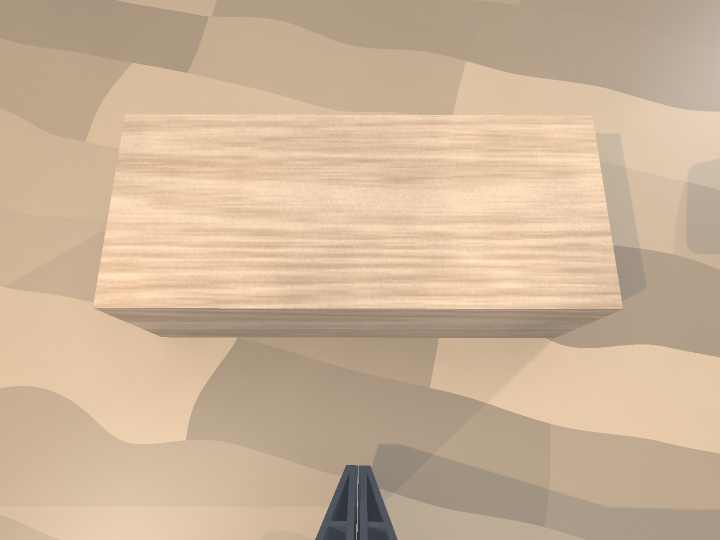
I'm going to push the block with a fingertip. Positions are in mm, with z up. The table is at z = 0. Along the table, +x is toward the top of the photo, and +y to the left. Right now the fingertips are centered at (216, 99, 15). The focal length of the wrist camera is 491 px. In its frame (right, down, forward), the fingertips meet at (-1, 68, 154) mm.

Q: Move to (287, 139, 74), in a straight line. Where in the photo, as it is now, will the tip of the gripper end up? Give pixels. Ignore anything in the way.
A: (191, 198)

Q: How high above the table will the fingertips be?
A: 74 mm

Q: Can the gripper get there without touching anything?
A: Yes
